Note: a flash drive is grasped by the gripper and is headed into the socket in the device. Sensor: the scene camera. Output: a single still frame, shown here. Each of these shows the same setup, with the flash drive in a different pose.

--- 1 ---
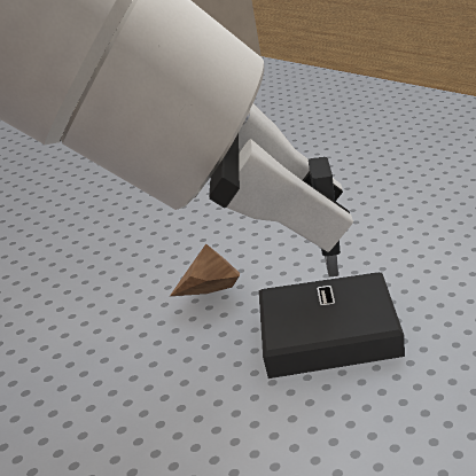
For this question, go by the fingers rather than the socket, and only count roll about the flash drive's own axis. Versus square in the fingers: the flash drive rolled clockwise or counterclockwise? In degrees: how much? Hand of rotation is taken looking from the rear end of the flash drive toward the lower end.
0 deg
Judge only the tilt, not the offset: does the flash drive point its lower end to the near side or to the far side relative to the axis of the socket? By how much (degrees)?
3 deg to the far side
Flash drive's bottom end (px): [332, 268]

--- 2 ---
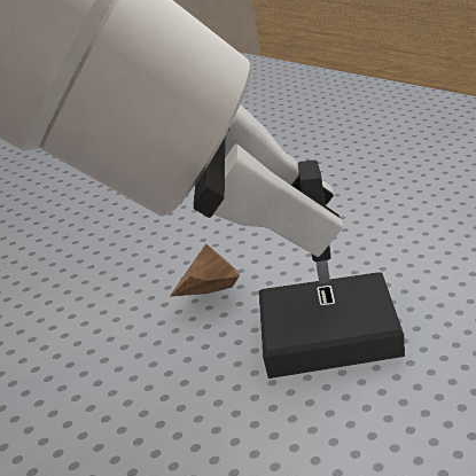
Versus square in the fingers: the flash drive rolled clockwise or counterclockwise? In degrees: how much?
0 deg
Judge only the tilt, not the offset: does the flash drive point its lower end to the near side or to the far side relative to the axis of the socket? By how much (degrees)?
0 deg
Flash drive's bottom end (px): [323, 275]

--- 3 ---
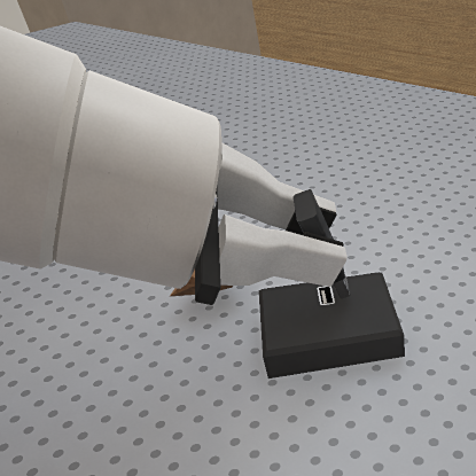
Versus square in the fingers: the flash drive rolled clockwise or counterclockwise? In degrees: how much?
0 deg
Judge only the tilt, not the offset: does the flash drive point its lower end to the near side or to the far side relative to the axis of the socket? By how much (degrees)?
11 deg to the far side
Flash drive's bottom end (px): [343, 287]

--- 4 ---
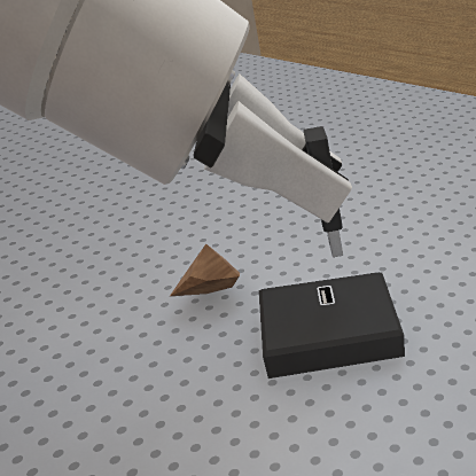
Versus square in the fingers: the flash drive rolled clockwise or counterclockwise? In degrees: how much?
0 deg
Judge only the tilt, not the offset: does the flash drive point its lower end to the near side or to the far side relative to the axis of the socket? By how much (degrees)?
5 deg to the near side
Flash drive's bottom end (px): [336, 250]

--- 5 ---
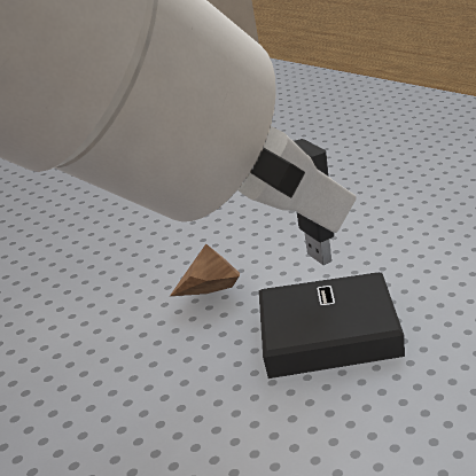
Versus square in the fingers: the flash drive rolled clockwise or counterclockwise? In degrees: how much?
0 deg
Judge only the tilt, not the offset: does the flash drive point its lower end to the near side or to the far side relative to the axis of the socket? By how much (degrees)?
0 deg
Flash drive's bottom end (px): [319, 258]

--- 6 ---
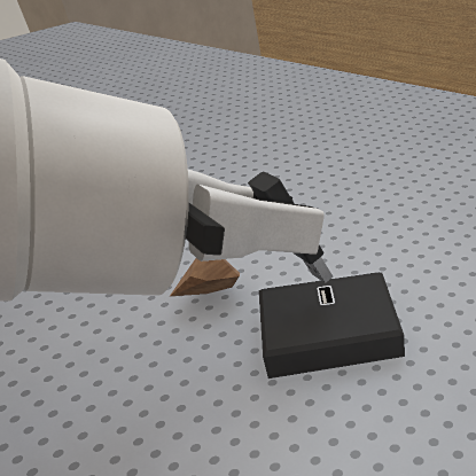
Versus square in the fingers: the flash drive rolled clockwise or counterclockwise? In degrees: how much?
0 deg
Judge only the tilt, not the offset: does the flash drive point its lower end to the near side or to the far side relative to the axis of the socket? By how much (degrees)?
1 deg to the far side
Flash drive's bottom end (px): [322, 275]

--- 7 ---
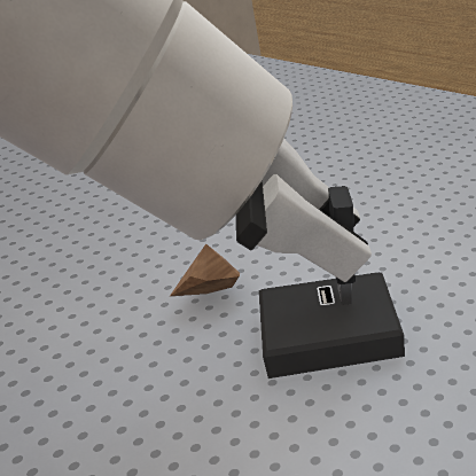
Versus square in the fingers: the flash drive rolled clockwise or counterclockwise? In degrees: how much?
0 deg
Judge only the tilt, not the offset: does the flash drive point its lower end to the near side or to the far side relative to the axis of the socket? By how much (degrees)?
2 deg to the far side
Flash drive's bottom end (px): [344, 296]

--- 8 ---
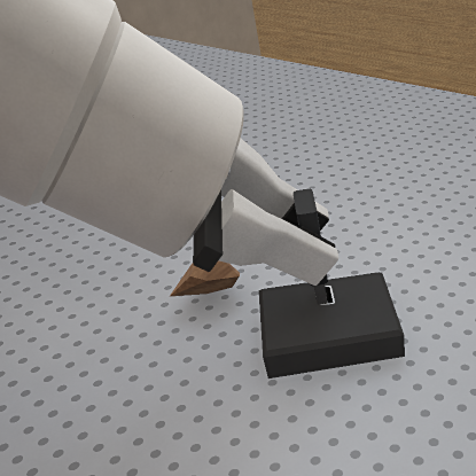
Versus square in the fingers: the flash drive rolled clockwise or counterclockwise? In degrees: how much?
0 deg
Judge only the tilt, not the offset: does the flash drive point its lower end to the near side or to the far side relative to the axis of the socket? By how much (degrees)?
6 deg to the far side
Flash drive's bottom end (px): [320, 294]
